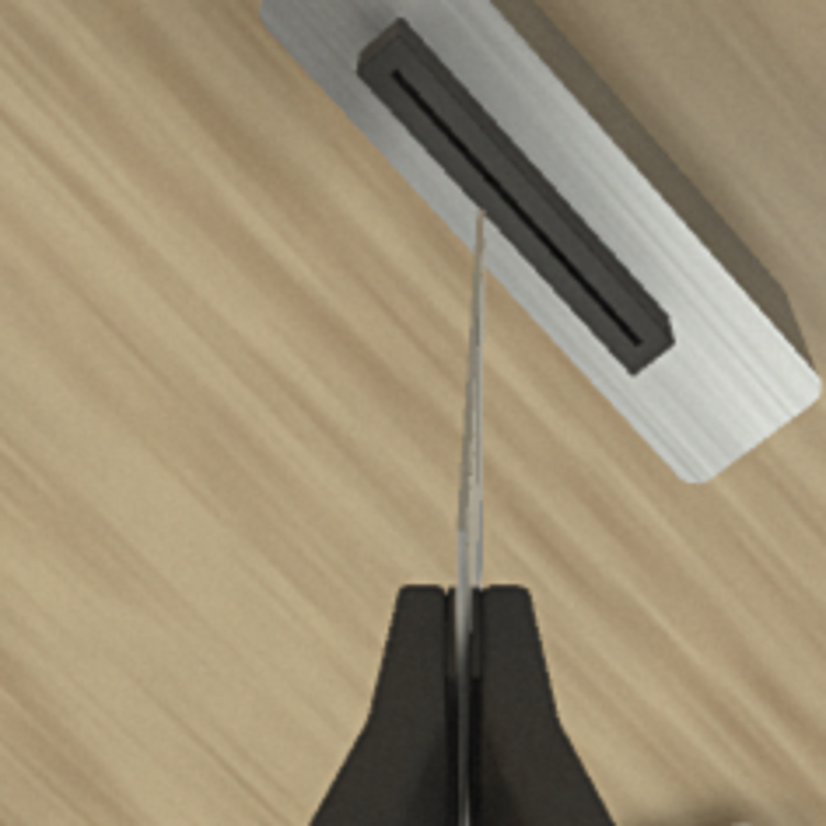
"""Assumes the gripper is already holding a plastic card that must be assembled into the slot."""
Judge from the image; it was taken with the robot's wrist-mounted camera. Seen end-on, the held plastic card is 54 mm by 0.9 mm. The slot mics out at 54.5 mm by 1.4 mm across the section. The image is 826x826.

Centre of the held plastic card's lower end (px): (480, 402)
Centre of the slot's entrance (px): (519, 212)
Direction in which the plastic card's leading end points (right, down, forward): [0.07, -0.44, 0.90]
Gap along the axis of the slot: 31.3 mm
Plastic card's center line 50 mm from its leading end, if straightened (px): (480, 584)
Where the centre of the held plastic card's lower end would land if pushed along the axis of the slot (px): (479, 316)
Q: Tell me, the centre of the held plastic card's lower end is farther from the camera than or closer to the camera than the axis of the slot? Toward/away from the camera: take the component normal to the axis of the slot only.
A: Farther
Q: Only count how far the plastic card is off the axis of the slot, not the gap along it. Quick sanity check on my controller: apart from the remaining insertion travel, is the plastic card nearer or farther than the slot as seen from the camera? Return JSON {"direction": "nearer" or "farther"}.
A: {"direction": "farther"}
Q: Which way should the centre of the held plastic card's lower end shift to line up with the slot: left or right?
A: Right
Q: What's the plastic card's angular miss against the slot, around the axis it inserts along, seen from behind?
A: 41 degrees clockwise
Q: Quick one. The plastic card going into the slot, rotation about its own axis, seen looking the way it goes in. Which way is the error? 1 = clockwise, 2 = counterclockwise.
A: 1
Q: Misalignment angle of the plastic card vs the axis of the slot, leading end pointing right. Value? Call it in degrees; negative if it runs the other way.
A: 1
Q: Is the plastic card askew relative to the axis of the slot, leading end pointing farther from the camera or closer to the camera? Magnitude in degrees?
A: Closer, 1 degree
